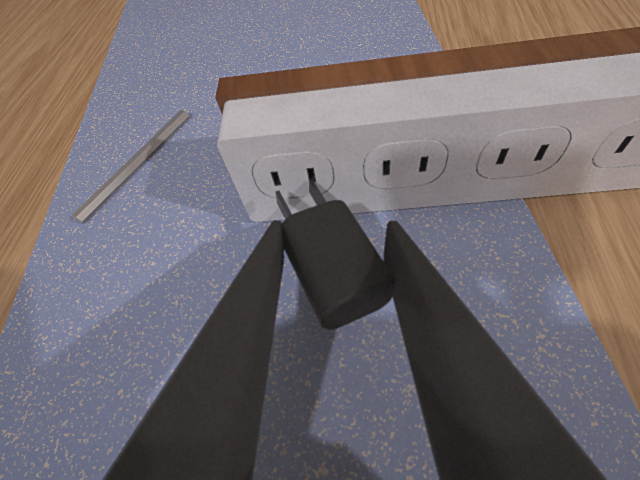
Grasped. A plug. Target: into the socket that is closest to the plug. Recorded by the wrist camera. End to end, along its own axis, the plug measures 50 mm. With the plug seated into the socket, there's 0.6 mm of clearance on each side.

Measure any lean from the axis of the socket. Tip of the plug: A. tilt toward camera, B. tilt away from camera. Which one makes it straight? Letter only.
A
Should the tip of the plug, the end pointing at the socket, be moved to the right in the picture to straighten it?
Yes
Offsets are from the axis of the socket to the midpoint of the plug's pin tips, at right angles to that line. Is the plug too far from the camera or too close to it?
Too far from the camera, by 3.9 mm.
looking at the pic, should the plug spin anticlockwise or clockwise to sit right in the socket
anticlockwise
